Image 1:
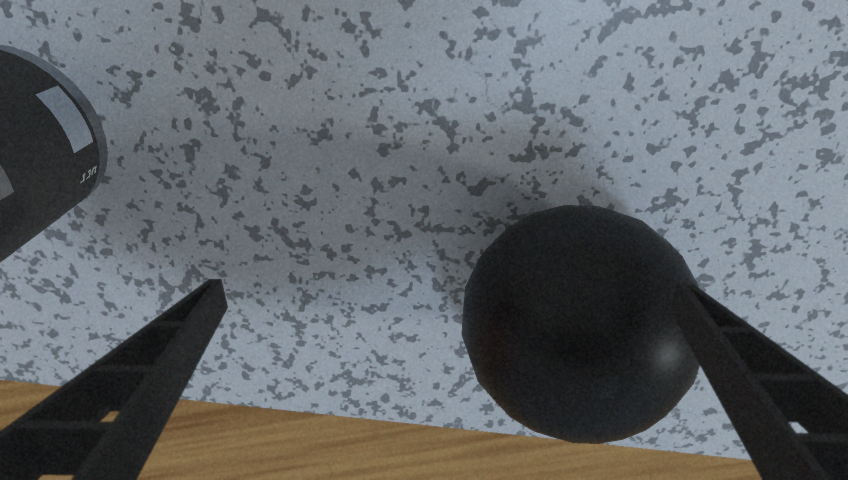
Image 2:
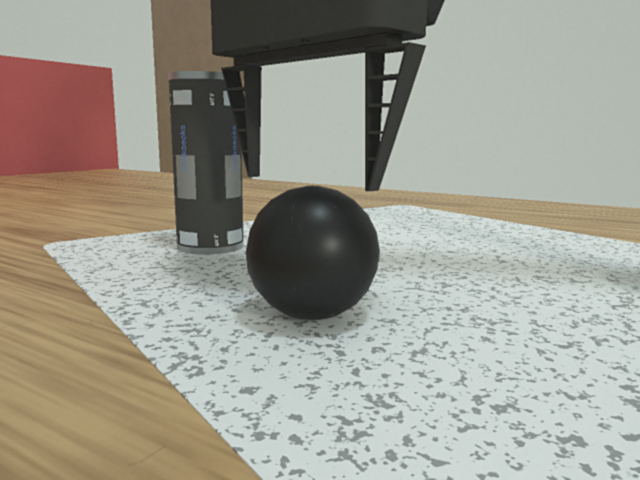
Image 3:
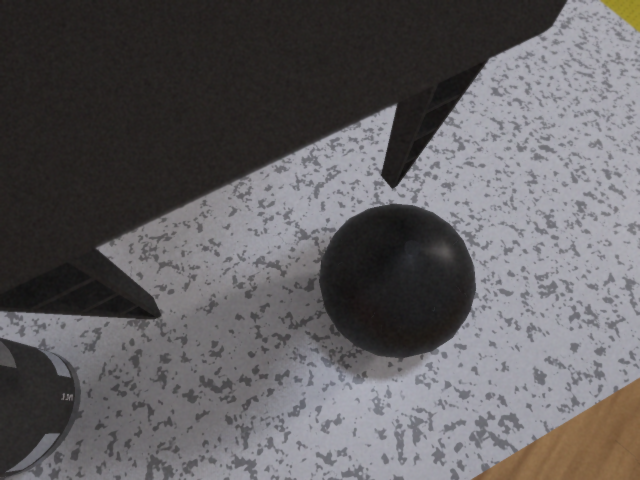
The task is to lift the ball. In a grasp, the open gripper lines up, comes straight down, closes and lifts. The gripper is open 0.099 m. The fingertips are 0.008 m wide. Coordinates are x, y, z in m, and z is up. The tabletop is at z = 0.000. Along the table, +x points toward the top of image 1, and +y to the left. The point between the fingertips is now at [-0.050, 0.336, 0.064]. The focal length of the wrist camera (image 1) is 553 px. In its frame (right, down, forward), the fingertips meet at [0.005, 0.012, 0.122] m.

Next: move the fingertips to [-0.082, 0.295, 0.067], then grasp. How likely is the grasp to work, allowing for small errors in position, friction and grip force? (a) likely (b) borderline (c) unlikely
c
